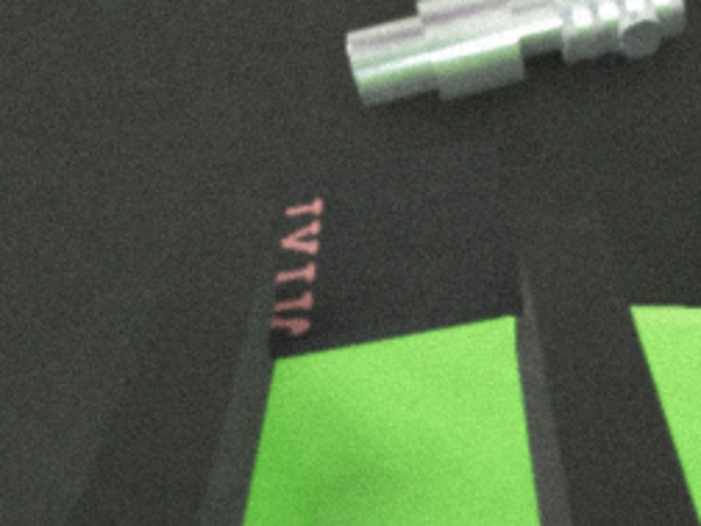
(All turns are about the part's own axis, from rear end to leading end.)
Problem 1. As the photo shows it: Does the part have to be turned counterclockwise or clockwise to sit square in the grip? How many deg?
clockwise, 12°
